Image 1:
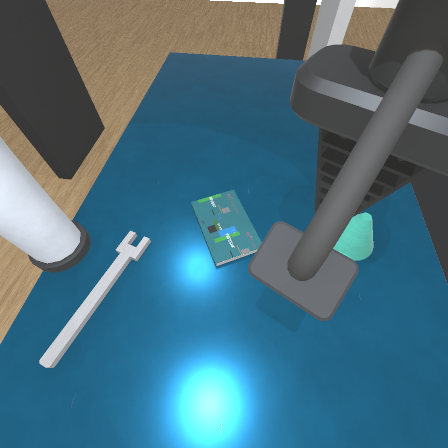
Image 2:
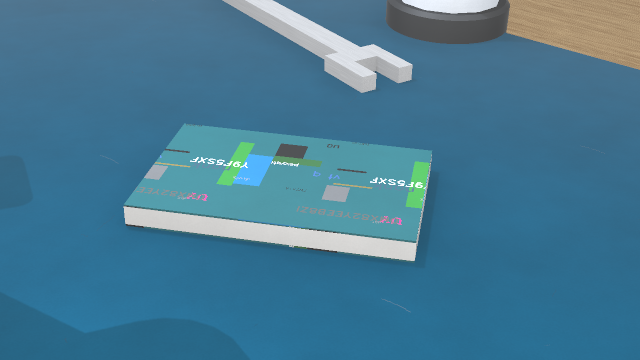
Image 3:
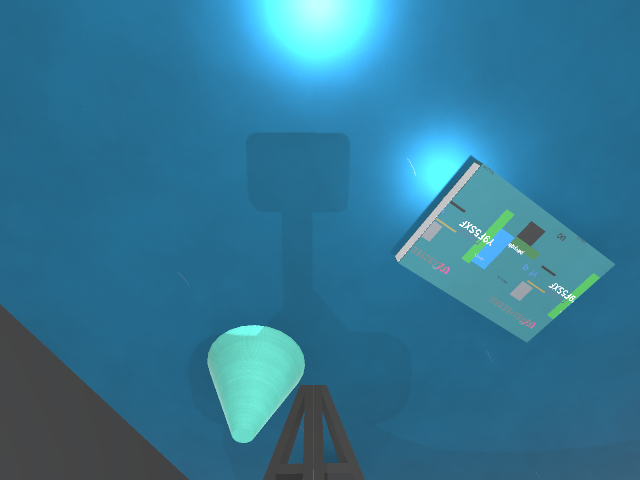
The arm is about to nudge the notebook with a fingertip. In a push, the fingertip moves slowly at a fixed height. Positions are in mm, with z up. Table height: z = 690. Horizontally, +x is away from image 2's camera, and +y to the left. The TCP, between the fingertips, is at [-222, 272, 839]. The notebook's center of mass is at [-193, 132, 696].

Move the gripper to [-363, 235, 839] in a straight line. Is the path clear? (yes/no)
yes
